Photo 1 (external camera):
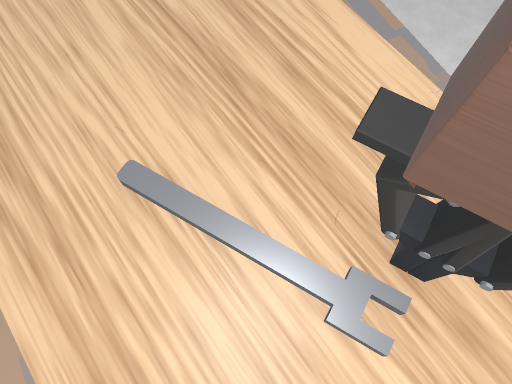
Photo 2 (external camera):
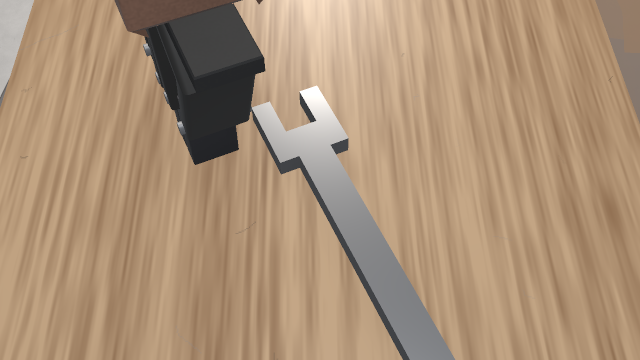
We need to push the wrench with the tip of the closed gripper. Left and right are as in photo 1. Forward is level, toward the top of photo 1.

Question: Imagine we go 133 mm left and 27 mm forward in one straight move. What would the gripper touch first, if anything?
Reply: The wrench
